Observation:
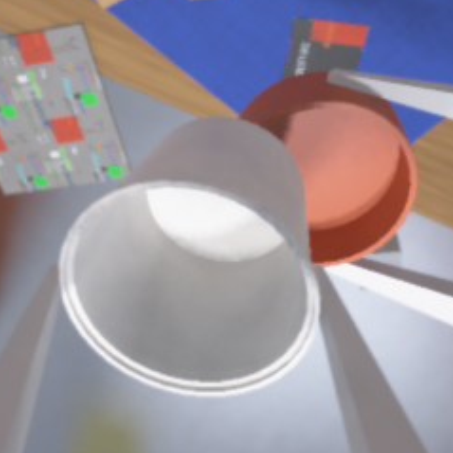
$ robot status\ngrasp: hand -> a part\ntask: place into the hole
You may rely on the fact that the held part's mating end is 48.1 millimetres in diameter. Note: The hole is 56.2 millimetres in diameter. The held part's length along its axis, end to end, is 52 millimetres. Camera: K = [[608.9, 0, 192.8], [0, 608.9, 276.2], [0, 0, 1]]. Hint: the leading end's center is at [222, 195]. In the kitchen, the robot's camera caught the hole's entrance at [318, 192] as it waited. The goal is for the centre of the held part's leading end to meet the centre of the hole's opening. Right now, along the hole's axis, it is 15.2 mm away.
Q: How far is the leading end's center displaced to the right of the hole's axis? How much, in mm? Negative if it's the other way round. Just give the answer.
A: -29
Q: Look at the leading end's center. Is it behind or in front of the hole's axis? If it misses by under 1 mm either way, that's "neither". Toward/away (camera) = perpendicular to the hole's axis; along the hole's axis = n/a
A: In front
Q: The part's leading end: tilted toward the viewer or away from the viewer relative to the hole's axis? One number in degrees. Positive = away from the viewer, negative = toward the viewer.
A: 2.9
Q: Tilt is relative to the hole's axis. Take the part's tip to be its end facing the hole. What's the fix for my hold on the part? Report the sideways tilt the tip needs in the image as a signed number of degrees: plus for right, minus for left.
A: -6.4°
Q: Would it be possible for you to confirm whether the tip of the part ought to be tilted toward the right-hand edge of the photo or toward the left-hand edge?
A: It ought to be tilted toward the left-hand edge.
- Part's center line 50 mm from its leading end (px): [186, 295]
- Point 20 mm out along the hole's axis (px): [323, 227]
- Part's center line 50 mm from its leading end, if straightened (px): [211, 304]
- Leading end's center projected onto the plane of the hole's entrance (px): [225, 170]
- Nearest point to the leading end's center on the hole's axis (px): [322, 218]
